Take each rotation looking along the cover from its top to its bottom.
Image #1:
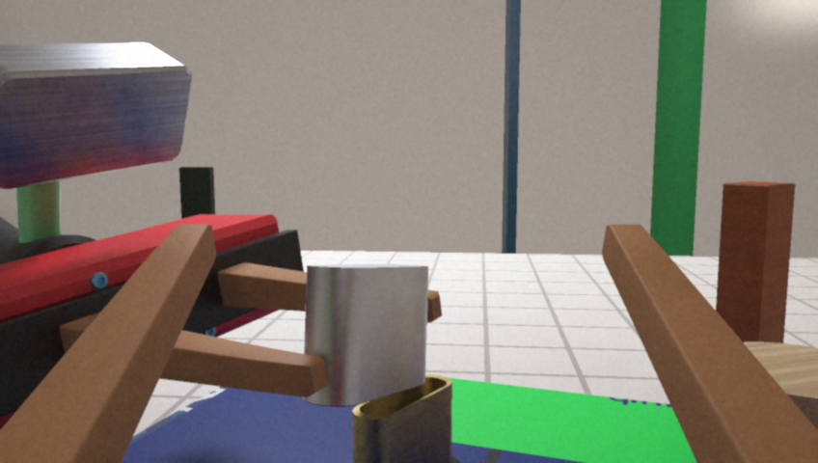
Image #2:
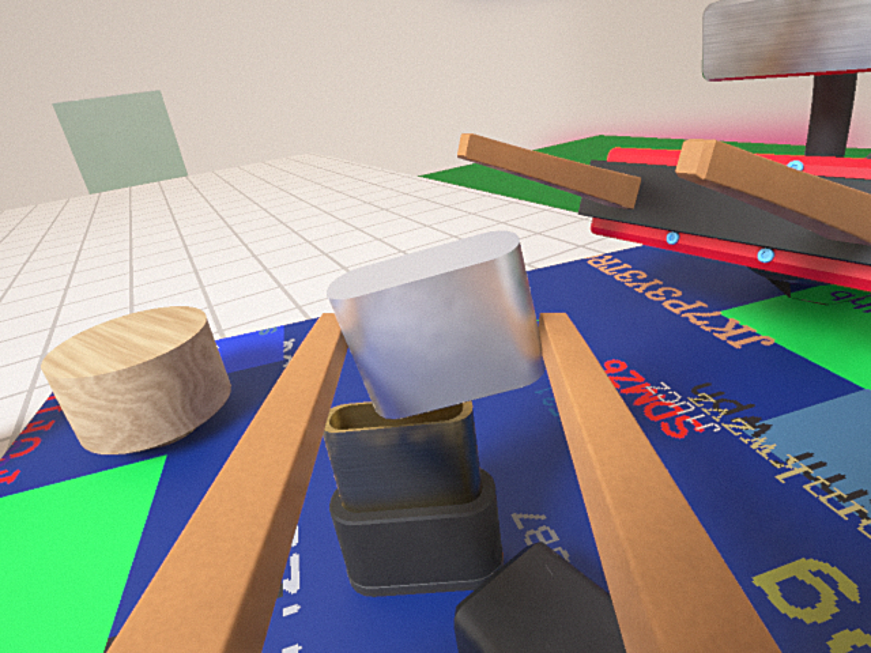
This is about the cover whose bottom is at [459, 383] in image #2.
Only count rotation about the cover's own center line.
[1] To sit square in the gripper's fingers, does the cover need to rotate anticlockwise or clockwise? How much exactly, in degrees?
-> clockwise, 4°
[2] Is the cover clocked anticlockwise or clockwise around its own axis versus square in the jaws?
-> anticlockwise
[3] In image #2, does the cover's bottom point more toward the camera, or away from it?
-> away
